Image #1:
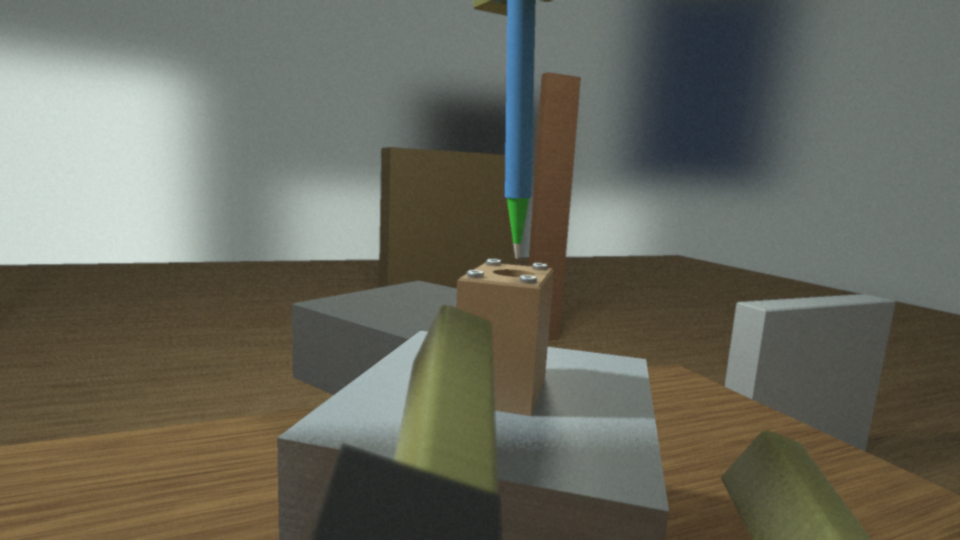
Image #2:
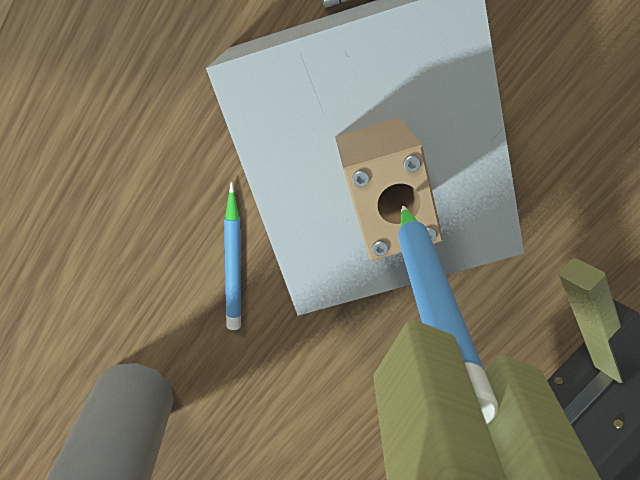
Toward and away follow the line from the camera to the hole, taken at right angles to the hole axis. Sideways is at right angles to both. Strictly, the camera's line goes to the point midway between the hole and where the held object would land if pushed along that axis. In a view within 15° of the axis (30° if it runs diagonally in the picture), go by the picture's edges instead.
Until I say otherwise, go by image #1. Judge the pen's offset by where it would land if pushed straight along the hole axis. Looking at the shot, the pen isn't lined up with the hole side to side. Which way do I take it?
Left

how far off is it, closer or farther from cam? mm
farther, 0.7 mm

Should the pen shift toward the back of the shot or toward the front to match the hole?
Toward the front

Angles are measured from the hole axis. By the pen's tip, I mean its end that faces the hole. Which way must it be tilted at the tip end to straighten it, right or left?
left
